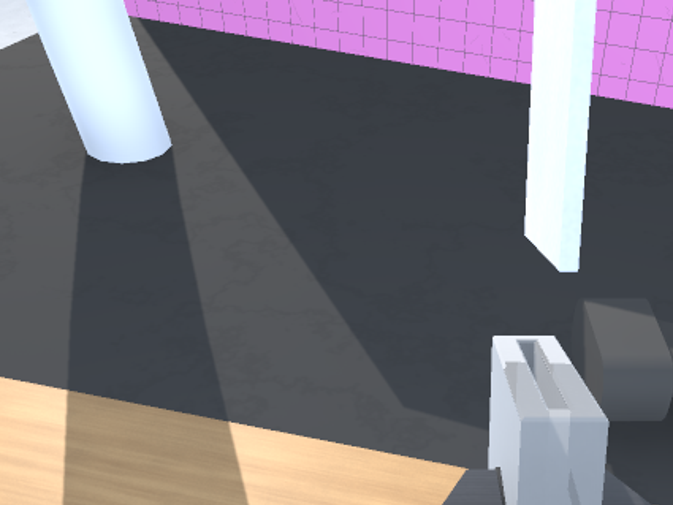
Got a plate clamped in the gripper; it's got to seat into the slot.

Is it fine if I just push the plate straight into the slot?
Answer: Yes. It's lined up and straight, so guide it straight in.
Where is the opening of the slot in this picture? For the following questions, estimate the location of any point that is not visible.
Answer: (541, 369)
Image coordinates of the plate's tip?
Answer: (547, 251)
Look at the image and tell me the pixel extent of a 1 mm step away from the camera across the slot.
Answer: 1.8
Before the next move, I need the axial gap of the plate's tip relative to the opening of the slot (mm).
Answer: 16.7
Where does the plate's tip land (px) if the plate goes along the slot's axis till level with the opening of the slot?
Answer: (541, 369)
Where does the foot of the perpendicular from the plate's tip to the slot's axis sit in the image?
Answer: (547, 251)
